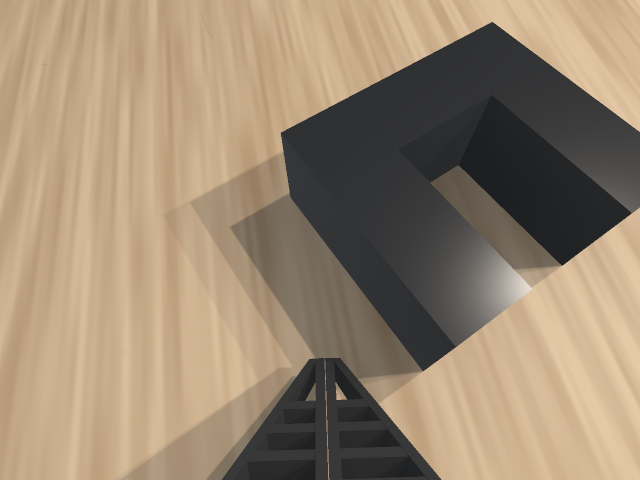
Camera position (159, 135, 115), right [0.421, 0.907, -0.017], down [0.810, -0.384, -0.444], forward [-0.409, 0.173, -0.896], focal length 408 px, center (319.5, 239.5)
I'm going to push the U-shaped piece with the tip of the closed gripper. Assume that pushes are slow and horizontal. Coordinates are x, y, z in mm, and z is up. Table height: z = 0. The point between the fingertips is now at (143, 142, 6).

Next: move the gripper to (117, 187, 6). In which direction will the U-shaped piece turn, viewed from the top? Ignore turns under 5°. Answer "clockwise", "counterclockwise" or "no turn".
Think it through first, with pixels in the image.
The push goes from (325, 367) to (422, 223).
In the image, it goes mostly up.
The center of mass is at (449, 175). Projected to the push's height, it's at (441, 192).
The push's line passes through the center of mass.
Pushing up, through the center of mass, slides it with almost no turn.
Answer: no turn
